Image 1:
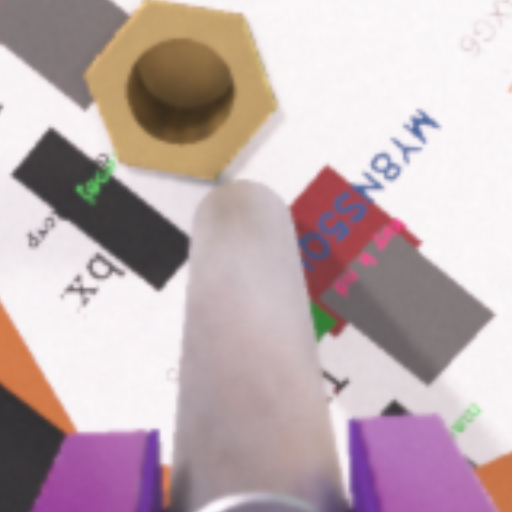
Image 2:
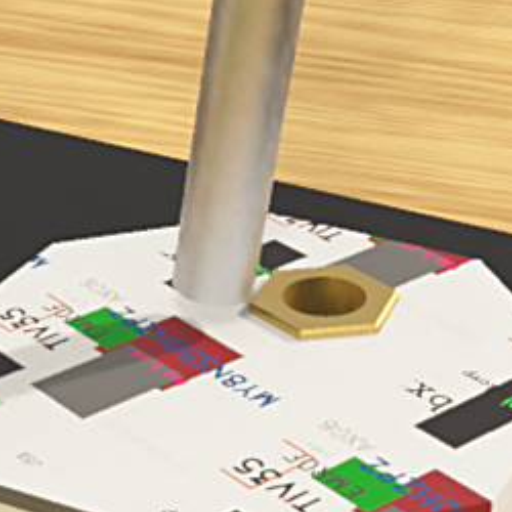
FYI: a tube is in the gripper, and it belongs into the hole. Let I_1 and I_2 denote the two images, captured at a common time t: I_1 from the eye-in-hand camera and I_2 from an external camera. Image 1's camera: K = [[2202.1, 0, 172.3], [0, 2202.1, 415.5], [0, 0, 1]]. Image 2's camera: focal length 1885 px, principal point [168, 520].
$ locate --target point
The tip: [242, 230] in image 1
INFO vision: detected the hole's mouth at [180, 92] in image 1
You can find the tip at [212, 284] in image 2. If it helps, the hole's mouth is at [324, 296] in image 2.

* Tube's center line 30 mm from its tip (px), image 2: [242, 97]
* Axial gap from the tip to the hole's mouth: 4.3 mm
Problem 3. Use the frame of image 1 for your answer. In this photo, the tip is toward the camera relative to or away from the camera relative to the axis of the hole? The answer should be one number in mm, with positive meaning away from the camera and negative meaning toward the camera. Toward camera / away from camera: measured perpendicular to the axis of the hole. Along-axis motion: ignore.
+14.5
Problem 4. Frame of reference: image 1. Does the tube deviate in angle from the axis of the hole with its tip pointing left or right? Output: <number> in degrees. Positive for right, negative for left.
-1
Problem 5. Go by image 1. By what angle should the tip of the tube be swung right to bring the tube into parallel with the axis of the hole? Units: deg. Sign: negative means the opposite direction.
+1
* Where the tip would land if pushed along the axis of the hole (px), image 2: [212, 310]
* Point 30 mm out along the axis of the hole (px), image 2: [331, 106]
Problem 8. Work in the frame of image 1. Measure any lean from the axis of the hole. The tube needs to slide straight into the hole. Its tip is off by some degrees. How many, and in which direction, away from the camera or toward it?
9 degrees, away from the camera.
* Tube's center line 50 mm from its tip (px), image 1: [246, 314]
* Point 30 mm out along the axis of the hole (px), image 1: [166, 162]
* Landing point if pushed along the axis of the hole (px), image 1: [243, 219]
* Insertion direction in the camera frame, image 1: [0.05, -0.38, 0.92]
